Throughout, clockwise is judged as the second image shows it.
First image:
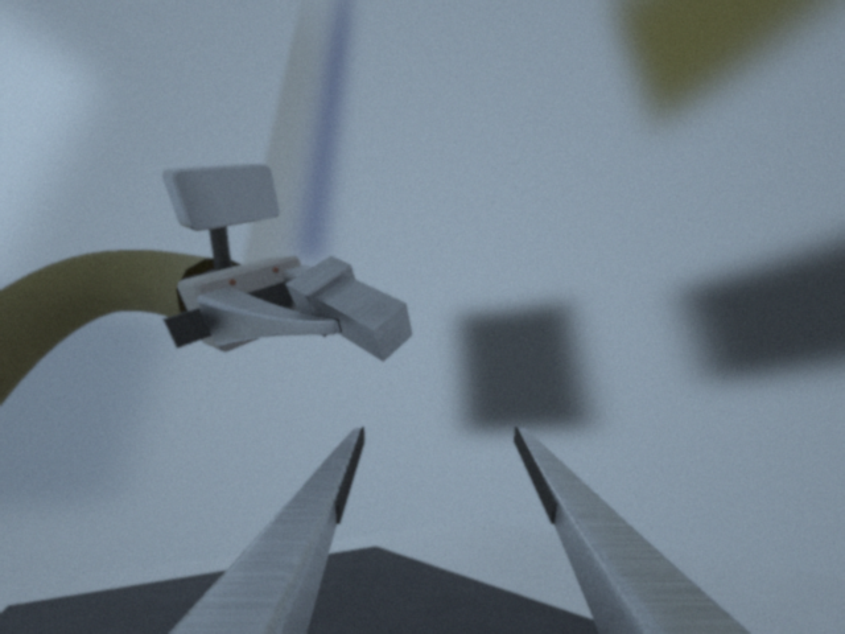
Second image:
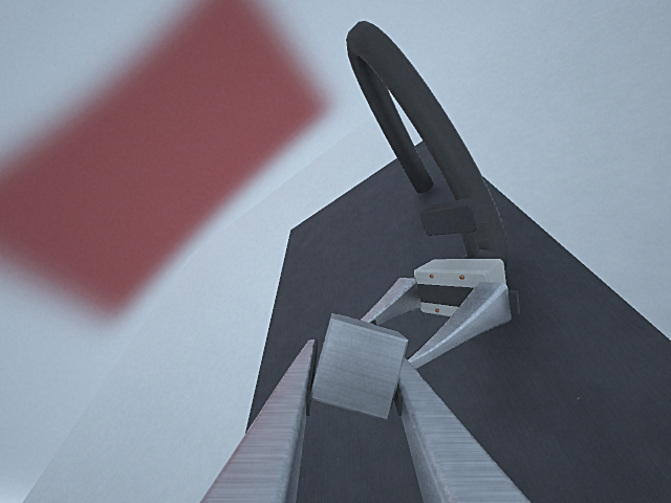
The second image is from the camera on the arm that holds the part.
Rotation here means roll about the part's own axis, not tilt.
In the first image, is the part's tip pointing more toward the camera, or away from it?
Toward

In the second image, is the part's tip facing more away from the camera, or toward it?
Away

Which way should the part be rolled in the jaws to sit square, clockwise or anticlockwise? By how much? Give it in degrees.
15.4° anticlockwise
